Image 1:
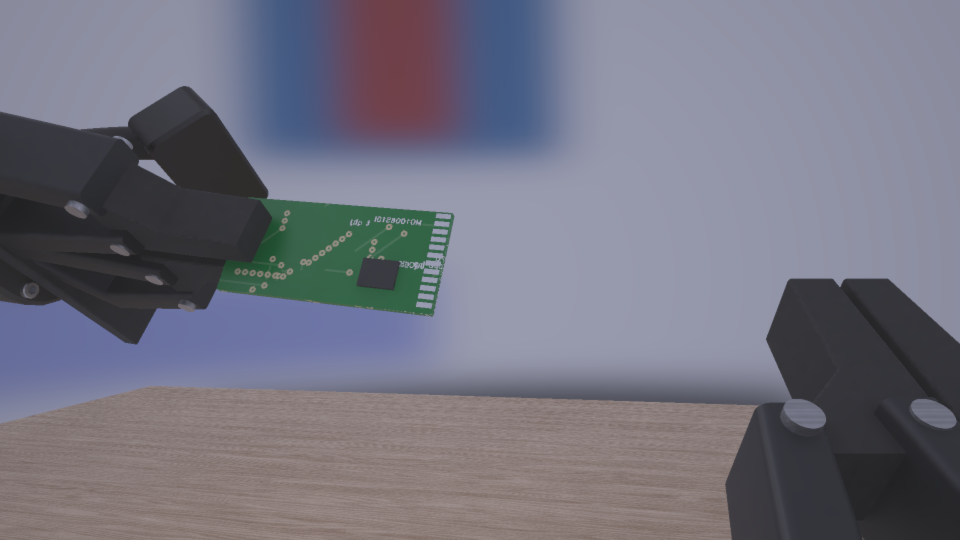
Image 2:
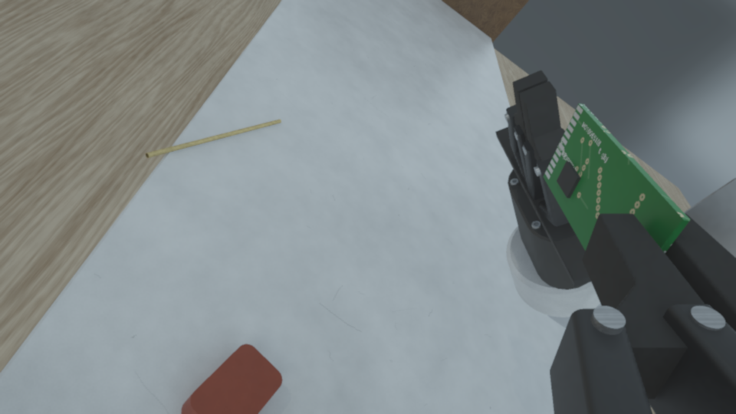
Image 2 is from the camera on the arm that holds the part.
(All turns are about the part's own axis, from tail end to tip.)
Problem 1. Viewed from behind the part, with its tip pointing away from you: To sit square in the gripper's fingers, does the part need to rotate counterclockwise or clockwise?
counterclockwise
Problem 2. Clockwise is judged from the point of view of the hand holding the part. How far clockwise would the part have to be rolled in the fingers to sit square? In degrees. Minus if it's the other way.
-10.3
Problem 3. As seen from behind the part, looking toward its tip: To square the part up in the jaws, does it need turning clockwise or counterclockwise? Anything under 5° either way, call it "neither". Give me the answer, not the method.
counterclockwise
